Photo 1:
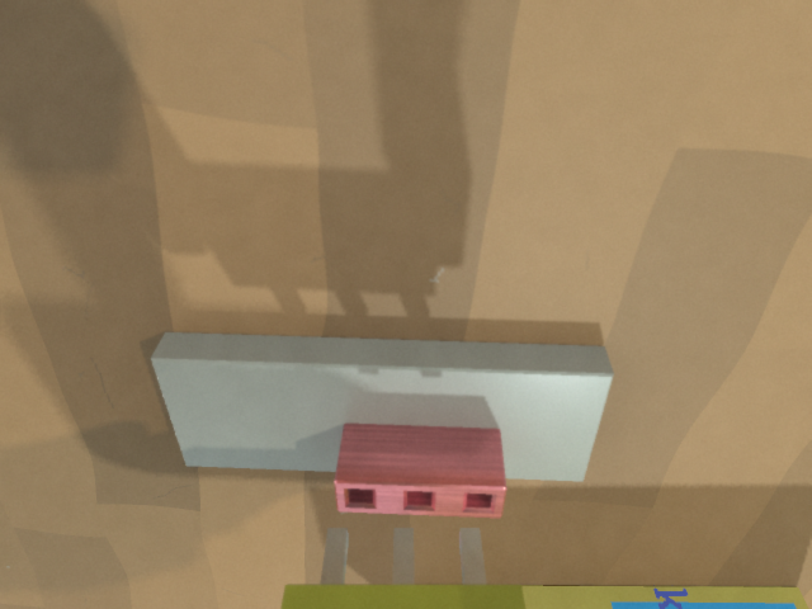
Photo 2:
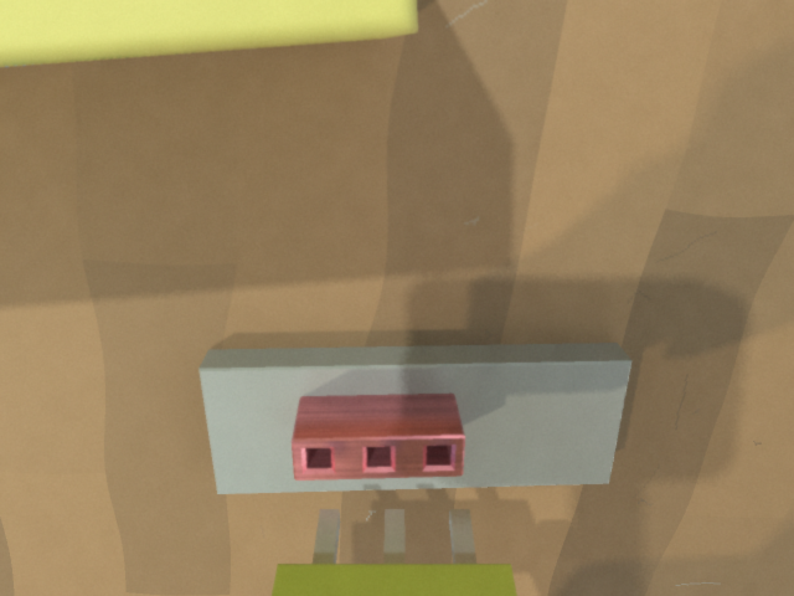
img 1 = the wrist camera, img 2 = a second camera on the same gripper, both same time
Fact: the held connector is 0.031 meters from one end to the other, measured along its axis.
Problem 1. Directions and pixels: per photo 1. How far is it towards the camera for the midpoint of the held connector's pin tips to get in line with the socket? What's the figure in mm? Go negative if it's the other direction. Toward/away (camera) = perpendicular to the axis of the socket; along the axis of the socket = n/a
-4.5
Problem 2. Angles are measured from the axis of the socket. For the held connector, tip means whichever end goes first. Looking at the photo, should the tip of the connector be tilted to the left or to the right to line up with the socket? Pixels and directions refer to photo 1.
To the right.
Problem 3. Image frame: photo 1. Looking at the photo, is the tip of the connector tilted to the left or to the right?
To the left.
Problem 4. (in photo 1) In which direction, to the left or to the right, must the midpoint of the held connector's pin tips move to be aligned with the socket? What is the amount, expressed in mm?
2.8 mm right
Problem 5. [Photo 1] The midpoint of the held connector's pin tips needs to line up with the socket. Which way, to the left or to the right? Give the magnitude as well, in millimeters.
2.8 mm right
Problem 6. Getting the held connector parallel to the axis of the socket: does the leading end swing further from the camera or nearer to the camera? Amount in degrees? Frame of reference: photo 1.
7° nearer
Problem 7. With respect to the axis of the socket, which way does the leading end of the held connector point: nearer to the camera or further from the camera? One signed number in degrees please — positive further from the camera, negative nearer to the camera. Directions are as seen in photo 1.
7
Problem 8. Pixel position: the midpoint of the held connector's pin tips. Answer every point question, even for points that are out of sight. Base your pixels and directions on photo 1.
[403, 534]
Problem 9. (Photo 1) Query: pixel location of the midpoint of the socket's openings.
[419, 501]
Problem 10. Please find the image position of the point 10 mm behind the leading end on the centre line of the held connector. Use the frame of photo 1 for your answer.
[403, 583]
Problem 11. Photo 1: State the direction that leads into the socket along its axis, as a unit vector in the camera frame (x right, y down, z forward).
[0.04, -0.59, 0.80]
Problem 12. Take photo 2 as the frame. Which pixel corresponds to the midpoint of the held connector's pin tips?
[394, 515]
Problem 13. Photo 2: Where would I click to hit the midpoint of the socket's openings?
[379, 459]
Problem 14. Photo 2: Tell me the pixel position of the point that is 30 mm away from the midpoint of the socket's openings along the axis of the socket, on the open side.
[382, 587]
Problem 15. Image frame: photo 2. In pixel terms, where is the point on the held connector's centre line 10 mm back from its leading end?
[394, 563]
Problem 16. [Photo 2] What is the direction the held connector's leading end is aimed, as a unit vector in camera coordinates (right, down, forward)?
[0.00, -0.50, 0.87]
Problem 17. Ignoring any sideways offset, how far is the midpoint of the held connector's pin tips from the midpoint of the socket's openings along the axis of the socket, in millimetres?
10.6 mm
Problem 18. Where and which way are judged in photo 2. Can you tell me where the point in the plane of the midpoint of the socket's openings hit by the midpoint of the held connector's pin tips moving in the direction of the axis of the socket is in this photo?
[392, 477]
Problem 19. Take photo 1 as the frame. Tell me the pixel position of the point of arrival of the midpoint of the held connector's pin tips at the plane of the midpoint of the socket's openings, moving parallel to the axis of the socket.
[406, 486]
